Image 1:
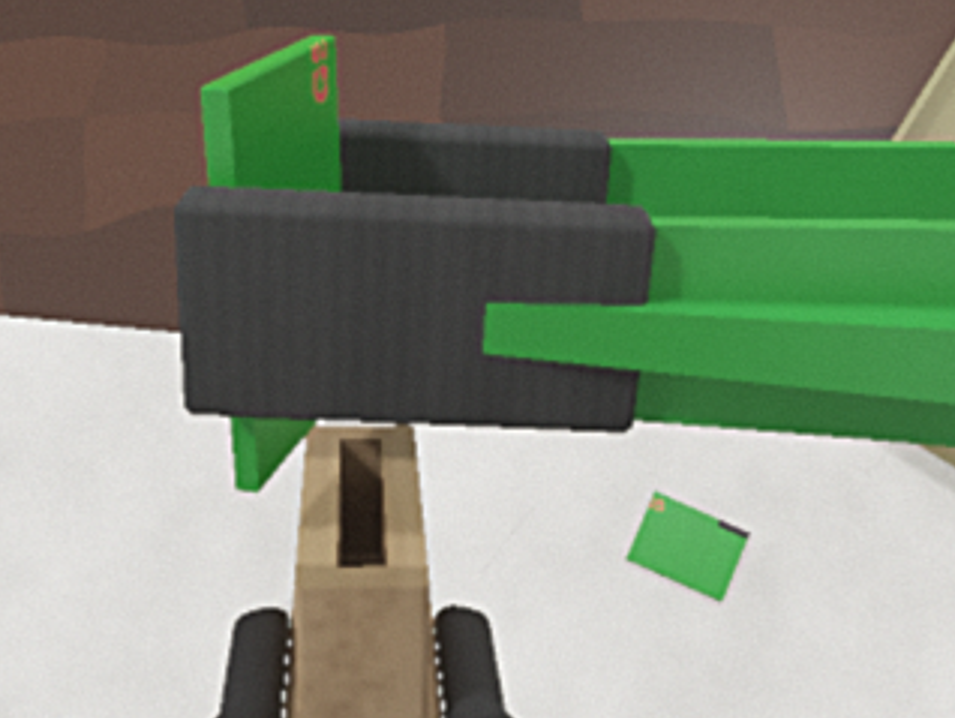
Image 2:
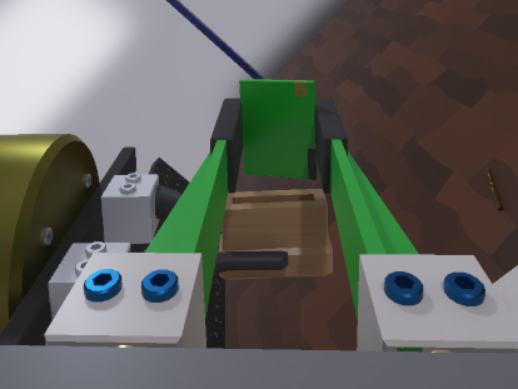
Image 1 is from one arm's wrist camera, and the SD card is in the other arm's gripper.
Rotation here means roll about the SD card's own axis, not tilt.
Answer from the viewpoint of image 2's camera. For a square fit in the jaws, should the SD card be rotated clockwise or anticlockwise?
Anticlockwise
